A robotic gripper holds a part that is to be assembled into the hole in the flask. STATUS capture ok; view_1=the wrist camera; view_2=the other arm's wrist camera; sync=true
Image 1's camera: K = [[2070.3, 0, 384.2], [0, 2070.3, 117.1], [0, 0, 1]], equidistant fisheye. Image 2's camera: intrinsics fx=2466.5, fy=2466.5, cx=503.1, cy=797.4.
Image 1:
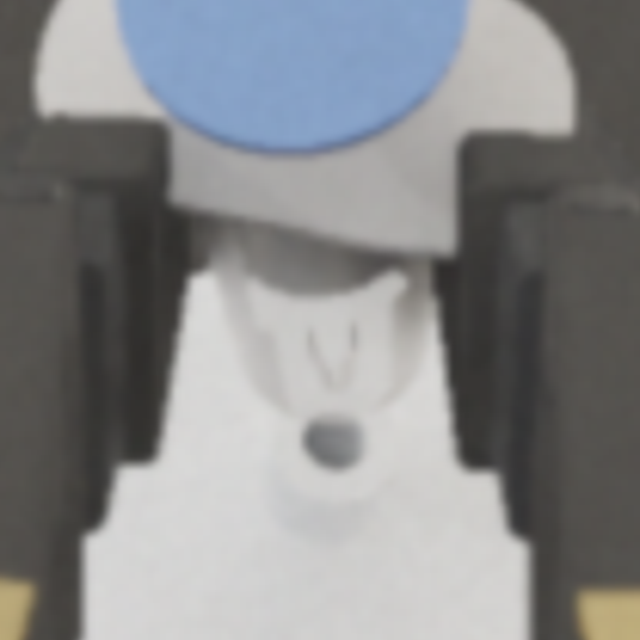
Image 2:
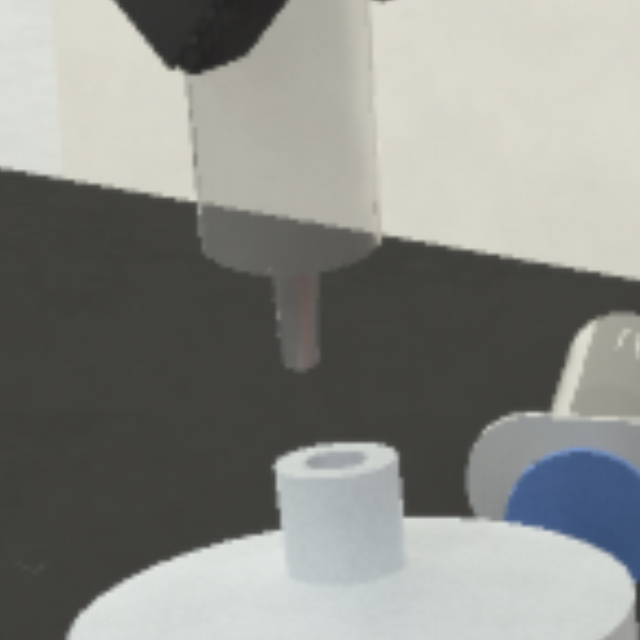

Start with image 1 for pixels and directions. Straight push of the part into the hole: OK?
No. Tilt the part's rear end 6 degrees to the right and 11 degrees away from the viewer, pivoting on its tip. Move the part 1.7 mm to the right and 2.1 mm toward the viewer. Then guide it straight in.

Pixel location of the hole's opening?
[335, 441]

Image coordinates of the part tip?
[336, 371]

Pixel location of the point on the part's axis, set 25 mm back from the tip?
[326, 286]

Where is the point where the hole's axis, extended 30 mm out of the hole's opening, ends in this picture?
[372, 301]

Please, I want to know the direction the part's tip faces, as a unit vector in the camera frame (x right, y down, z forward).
[0.01, 0.41, 0.91]

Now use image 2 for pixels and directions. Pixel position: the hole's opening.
[336, 460]

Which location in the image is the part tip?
[300, 361]

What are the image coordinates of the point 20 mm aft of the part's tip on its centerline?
[287, 182]

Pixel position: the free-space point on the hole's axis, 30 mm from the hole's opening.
[305, 179]

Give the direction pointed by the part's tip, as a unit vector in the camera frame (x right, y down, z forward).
[0.02, 0.81, 0.59]

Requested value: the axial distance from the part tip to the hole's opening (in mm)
11.0

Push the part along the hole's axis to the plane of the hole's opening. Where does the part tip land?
[311, 460]

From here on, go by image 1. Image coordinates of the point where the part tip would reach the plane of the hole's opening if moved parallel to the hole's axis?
[324, 419]
